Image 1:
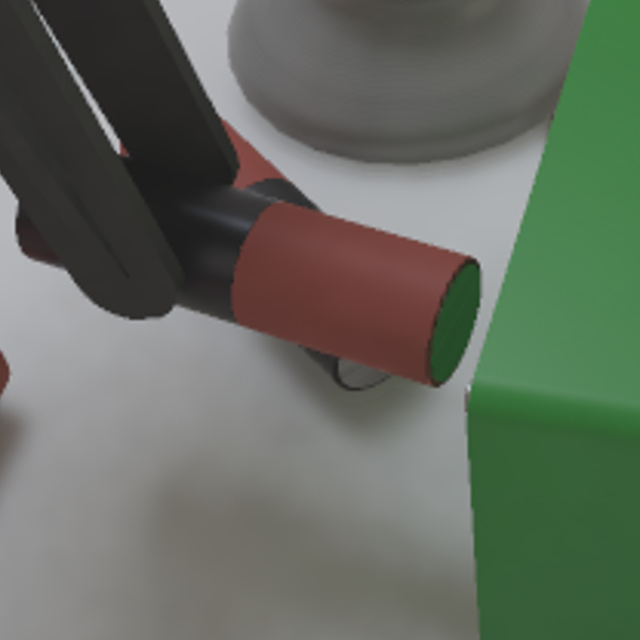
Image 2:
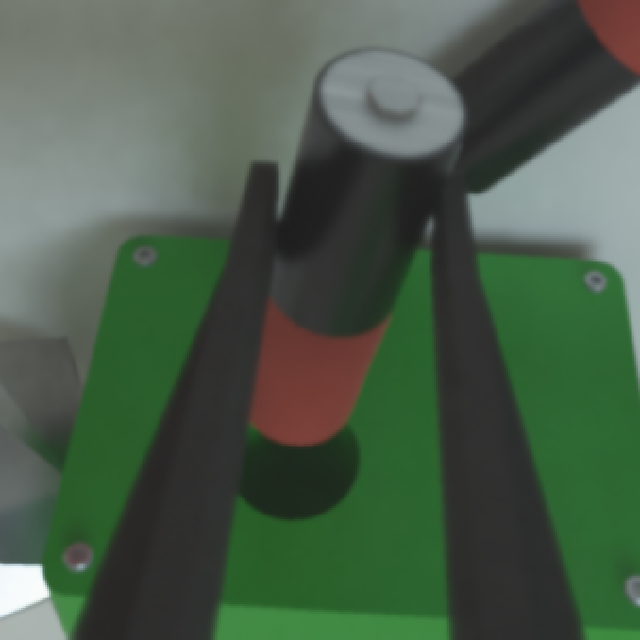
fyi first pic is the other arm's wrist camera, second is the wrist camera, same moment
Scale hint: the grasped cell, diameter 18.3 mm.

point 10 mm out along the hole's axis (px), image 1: (464, 298)

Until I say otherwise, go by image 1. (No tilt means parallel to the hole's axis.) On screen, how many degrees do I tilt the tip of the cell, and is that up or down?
7.6°, up

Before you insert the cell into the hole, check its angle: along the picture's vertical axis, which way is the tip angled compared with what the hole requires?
Down
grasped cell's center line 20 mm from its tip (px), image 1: (325, 282)
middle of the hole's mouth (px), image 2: (293, 456)
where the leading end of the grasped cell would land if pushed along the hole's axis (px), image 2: (295, 428)

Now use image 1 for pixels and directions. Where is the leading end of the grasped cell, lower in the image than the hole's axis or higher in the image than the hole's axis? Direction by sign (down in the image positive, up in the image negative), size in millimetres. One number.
3

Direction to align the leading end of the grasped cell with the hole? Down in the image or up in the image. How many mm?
3 mm up

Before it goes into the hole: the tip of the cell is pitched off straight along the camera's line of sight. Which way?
Toward the lens
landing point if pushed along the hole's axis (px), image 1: (537, 335)
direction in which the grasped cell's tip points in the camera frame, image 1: [0.92, 0.23, -0.31]
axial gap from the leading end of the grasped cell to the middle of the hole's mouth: 11 mm
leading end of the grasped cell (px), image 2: (295, 392)
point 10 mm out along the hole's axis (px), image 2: (293, 425)
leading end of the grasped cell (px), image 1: (456, 322)

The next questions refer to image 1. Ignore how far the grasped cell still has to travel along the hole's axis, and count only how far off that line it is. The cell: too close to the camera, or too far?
Too far

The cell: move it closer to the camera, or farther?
Closer
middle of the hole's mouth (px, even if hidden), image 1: (537, 309)
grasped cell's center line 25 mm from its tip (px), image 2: (325, 300)
